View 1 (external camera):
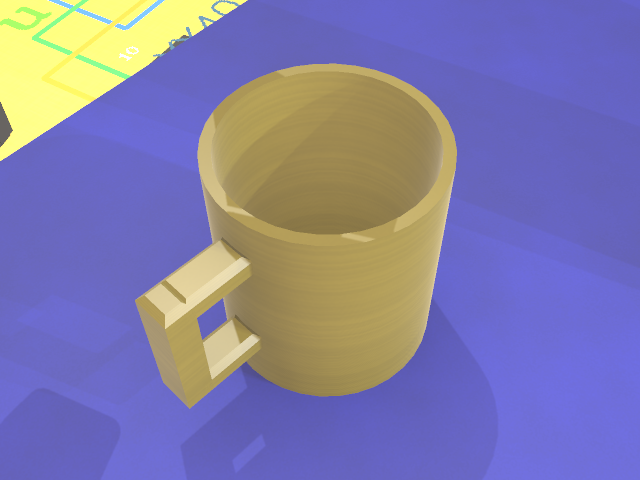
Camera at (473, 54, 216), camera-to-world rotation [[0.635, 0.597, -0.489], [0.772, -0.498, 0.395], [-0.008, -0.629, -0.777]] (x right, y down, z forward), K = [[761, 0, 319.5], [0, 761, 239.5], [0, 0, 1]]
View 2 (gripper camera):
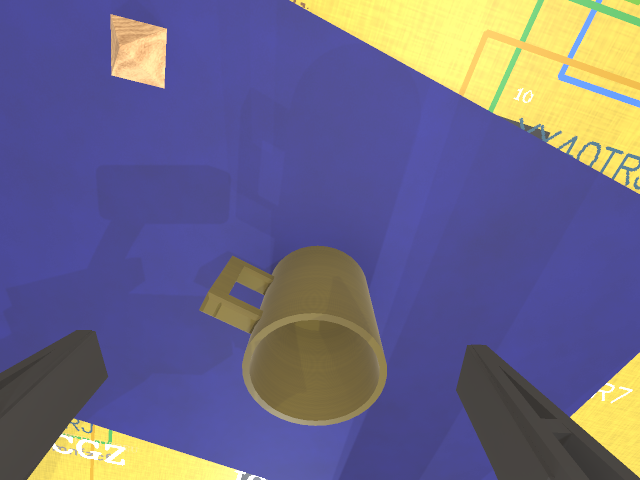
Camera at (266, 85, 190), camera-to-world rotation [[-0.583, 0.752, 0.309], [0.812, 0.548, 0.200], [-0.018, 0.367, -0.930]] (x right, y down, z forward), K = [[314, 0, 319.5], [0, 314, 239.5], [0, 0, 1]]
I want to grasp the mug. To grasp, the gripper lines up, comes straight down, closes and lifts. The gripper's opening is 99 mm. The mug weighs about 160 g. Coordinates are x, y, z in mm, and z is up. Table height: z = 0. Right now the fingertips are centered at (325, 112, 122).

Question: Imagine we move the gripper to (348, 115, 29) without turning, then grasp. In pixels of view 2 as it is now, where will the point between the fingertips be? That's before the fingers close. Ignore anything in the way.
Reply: (285, 272)

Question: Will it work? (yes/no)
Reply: yes
